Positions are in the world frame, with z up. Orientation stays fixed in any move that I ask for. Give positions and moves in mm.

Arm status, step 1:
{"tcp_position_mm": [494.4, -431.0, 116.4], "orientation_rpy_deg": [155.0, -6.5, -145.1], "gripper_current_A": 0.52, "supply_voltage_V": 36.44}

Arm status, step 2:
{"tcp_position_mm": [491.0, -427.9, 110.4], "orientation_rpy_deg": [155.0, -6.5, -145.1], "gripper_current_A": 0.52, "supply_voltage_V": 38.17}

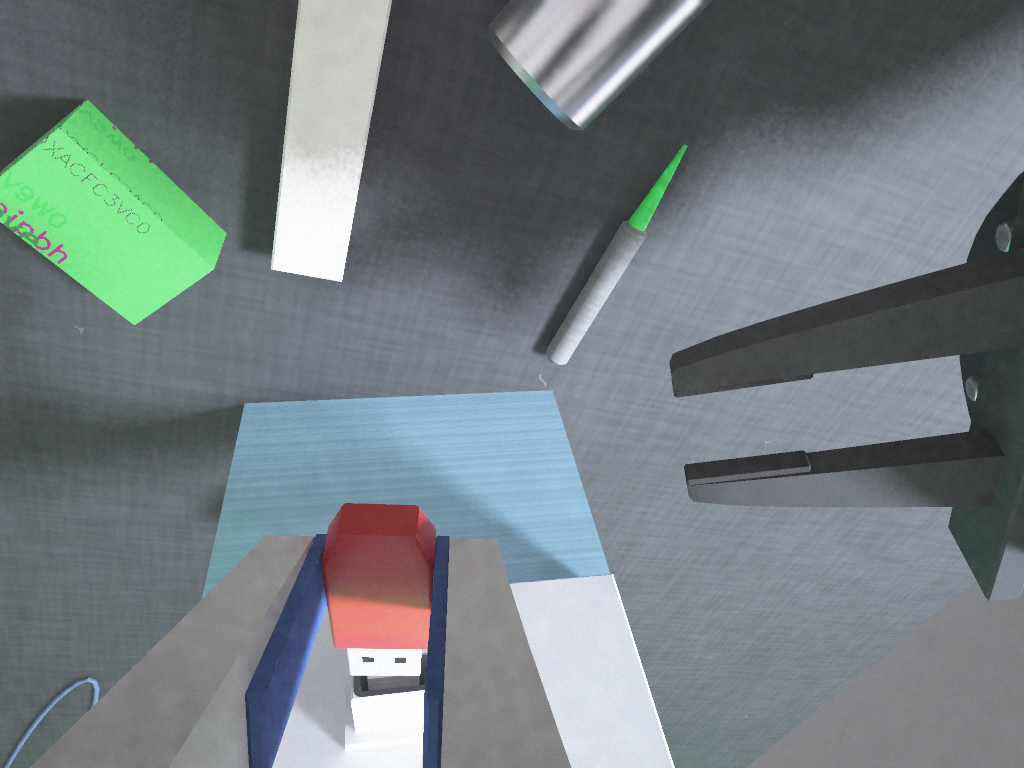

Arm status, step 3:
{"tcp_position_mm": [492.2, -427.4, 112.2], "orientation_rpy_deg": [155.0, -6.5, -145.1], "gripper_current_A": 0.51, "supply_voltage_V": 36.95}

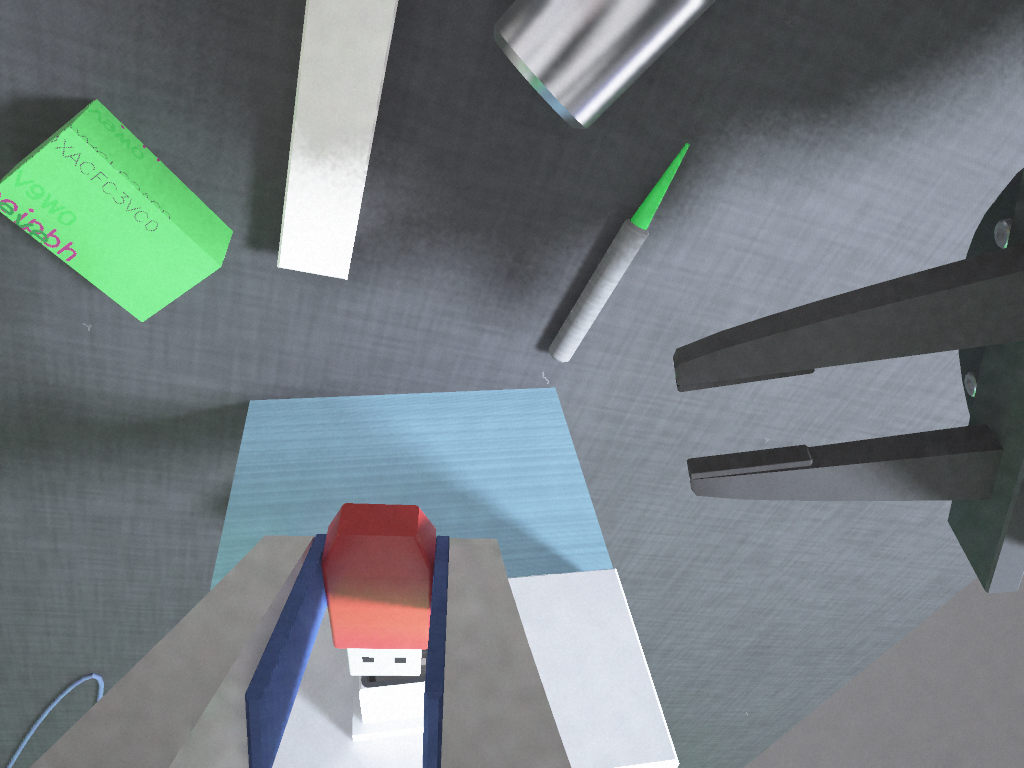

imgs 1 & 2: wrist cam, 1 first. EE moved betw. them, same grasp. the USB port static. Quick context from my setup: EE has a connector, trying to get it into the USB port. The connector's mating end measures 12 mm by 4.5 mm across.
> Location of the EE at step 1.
[494.4, -431.0, 116.4]
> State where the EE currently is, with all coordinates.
[492.2, -427.4, 112.2]
